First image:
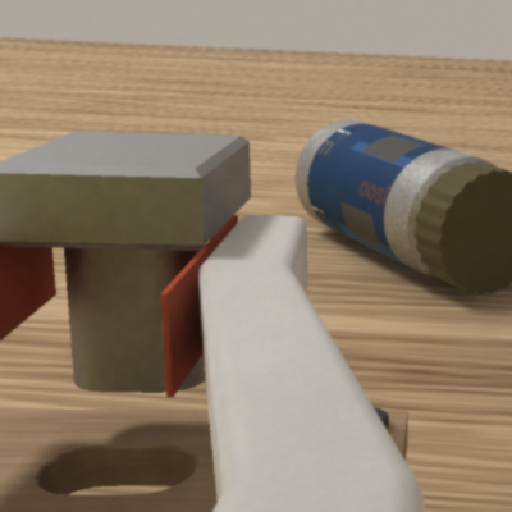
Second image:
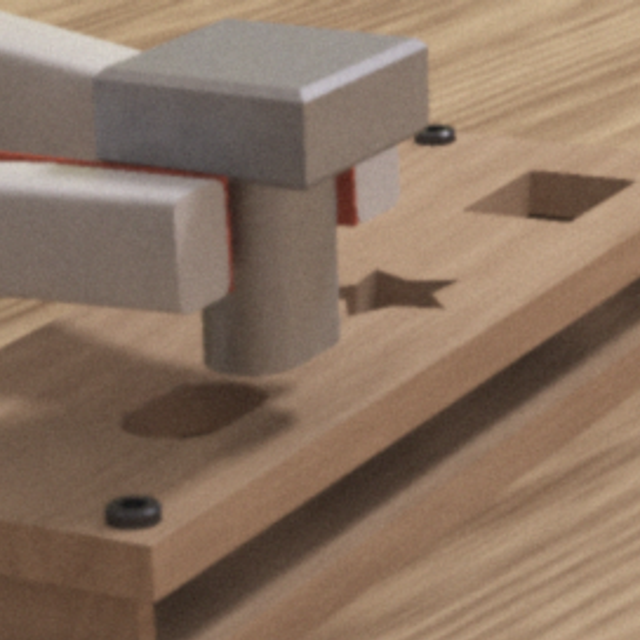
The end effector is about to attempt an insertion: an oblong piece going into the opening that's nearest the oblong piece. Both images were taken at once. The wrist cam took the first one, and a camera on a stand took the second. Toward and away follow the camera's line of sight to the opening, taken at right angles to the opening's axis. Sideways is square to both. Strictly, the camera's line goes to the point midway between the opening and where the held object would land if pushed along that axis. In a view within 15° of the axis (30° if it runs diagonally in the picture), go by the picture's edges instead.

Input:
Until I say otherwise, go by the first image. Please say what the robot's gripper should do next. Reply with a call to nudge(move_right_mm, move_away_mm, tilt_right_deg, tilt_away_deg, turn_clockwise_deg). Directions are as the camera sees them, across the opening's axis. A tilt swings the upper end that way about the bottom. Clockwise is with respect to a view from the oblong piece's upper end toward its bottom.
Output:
nudge(-4.0, -10.3, 0, -1, -1)
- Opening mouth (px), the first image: x=118, y=468
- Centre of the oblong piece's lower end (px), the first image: x=143, y=376
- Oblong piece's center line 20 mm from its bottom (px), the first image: x=135, y=241
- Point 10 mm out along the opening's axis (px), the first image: x=113, y=400
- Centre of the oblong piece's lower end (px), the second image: x=272, y=349
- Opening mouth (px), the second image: x=193, y=408
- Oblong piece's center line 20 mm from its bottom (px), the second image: x=265, y=172
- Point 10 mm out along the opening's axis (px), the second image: x=188, y=323
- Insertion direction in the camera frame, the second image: [0.05, 0.92, 0.40]
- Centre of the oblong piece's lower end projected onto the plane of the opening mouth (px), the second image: x=275, y=422
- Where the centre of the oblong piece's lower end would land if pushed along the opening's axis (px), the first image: x=146, y=430
